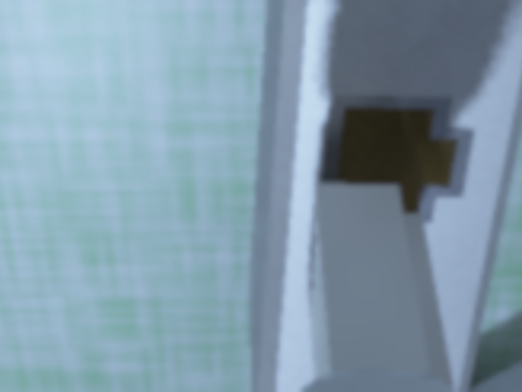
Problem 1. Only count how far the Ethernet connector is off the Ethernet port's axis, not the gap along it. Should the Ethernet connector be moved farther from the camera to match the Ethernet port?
No
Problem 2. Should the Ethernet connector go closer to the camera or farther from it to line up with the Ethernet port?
Closer
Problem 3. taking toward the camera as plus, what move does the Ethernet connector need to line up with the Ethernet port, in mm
+4.6 mm
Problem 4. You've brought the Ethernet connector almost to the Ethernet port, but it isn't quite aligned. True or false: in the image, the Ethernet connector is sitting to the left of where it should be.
True
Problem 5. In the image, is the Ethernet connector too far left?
Yes
